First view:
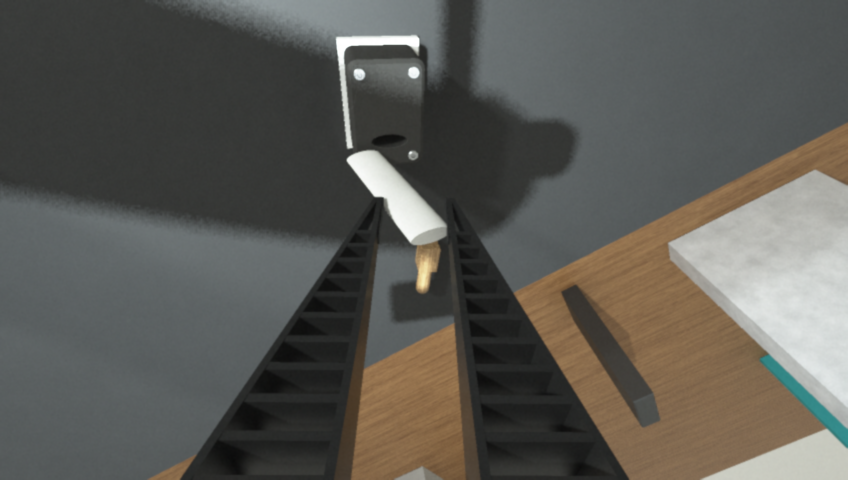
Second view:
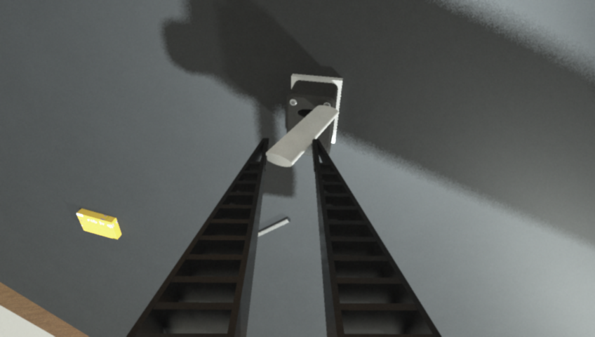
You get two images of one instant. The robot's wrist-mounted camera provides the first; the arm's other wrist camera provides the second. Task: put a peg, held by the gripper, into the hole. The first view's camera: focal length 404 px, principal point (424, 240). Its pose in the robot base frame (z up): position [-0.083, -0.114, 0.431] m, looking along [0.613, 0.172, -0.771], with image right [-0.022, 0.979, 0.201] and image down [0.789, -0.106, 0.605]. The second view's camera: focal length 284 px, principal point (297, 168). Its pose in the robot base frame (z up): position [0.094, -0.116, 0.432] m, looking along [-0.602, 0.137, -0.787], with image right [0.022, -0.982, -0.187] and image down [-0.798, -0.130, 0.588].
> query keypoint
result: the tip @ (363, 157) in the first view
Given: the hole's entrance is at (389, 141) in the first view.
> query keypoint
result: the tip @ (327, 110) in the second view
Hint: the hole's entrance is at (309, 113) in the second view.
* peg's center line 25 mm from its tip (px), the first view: (383, 180)
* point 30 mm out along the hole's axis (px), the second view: (301, 133)
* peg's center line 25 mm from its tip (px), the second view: (312, 124)
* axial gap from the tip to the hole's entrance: 0.0035 m
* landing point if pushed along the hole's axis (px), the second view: (328, 108)
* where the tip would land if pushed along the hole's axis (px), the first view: (363, 154)
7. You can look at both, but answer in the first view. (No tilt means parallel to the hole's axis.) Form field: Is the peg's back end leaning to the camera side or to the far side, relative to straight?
The back end leans 4° to the far side.
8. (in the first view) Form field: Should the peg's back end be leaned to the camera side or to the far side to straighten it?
The back end should be leaned 4° to the camera side.
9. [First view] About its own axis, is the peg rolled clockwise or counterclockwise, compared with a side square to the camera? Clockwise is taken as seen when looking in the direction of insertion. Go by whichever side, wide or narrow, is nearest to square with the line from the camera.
clockwise
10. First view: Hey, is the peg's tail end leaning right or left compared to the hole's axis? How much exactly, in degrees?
16° right
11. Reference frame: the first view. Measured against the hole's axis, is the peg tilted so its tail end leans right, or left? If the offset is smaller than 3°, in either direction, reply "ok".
right
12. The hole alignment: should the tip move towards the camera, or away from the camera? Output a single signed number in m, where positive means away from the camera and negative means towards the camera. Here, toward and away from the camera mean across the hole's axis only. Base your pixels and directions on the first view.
-0.0033
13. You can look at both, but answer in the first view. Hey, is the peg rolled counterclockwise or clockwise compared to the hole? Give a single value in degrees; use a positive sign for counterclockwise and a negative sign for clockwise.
0
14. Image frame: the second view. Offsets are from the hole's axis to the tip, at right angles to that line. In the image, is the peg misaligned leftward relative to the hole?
No
